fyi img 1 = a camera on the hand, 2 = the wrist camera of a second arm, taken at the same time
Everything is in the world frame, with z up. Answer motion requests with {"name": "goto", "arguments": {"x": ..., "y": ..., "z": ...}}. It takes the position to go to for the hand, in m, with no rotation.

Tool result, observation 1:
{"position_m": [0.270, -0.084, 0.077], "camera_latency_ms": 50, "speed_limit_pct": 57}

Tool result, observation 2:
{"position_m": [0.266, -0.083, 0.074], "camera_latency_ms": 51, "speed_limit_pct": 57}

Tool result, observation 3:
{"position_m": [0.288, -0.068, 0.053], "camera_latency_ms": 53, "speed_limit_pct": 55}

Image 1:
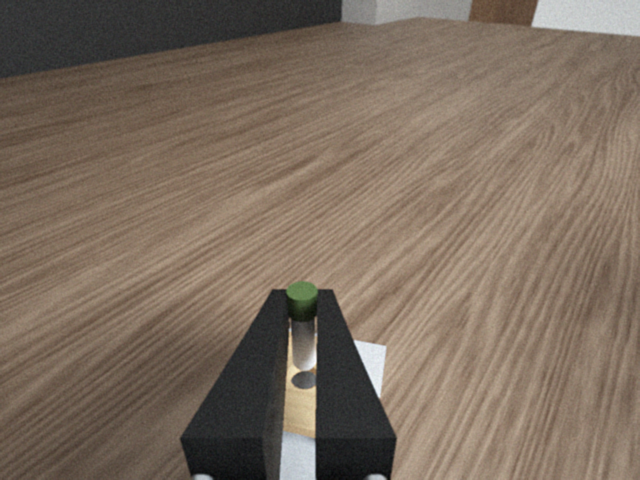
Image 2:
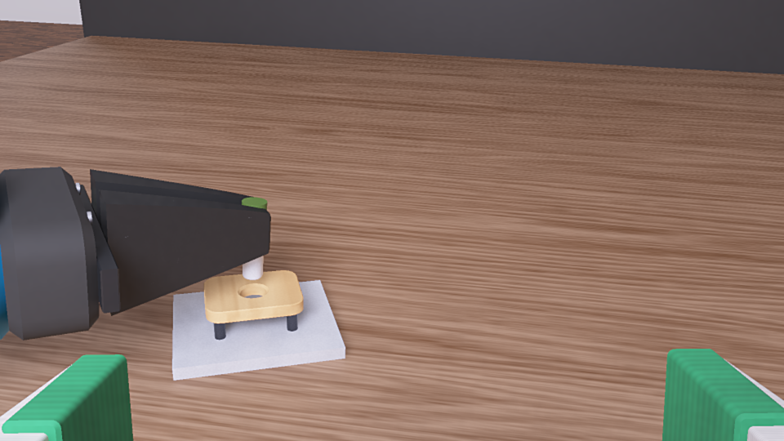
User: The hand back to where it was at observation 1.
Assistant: {"name": "goto", "arguments": {"x": 0.270, "y": -0.084, "z": 0.077}}
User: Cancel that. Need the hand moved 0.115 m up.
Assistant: {"name": "goto", "arguments": {"x": 0.288, "y": -0.068, "z": 0.168}}
